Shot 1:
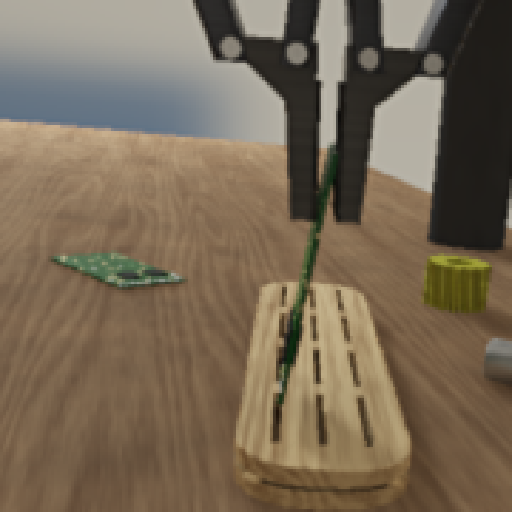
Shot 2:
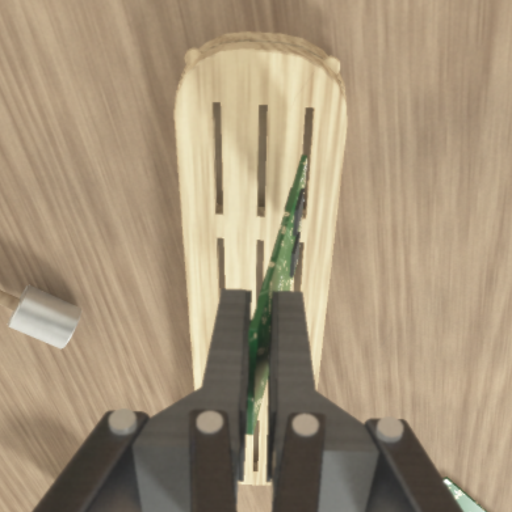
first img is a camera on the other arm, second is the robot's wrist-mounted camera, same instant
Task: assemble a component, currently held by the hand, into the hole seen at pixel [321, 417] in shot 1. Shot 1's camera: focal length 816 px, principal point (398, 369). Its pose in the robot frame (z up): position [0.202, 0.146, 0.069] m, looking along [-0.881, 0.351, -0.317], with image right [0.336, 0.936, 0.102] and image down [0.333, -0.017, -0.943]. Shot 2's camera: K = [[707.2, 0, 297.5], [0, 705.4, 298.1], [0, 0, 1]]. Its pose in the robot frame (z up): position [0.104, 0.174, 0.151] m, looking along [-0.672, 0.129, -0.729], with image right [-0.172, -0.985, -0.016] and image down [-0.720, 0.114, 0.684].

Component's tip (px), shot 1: (282, 382)
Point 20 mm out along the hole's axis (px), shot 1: (326, 348)
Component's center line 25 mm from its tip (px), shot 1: (300, 298)
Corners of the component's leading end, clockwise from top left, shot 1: (281, 362), (286, 363), (283, 405), (277, 404)
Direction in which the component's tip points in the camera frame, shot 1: [-0.24, 0.92, 0.29]
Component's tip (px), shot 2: (300, 208)
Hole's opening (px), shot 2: (261, 164)
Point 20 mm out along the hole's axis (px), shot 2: (257, 206)
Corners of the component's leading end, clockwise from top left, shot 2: (301, 154), (307, 155), (298, 257), (293, 256)
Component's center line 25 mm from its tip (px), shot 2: (284, 265)
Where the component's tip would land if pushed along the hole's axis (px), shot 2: (300, 196)
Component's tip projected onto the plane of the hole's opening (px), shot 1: (280, 402)
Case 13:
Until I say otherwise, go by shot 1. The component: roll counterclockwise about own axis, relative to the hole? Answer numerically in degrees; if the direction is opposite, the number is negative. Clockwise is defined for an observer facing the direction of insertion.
-1
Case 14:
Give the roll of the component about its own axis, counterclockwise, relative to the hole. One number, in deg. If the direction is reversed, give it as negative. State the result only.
-1
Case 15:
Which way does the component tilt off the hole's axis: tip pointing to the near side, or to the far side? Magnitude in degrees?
0°
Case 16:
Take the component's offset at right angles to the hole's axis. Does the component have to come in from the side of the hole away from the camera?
Yes
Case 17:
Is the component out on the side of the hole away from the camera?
Yes
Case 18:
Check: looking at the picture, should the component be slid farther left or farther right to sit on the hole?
Farther right
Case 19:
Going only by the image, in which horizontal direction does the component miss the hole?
Leftward
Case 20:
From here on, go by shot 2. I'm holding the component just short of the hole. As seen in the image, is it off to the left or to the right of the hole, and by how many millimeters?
To the right, 11 mm
